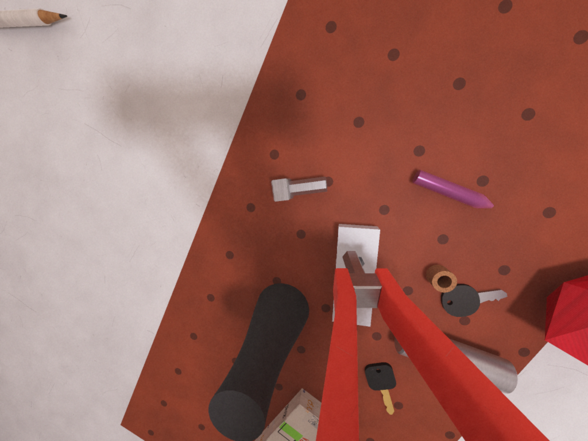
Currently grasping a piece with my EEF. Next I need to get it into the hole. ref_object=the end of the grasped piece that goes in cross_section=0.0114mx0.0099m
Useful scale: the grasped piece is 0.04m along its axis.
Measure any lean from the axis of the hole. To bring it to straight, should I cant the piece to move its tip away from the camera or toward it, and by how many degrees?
Tip away from the camera, 18°
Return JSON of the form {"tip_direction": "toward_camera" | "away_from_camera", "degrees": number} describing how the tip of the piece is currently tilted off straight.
{"tip_direction": "toward_camera", "degrees": 18}
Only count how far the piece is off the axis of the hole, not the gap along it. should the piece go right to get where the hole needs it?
yes
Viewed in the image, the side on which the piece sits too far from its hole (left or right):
Left
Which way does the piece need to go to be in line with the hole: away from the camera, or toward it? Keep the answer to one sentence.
It needs to go away from the camera.
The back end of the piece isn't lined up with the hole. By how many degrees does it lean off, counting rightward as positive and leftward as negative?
+7°
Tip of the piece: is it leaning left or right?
Left.
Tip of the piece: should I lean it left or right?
Right.
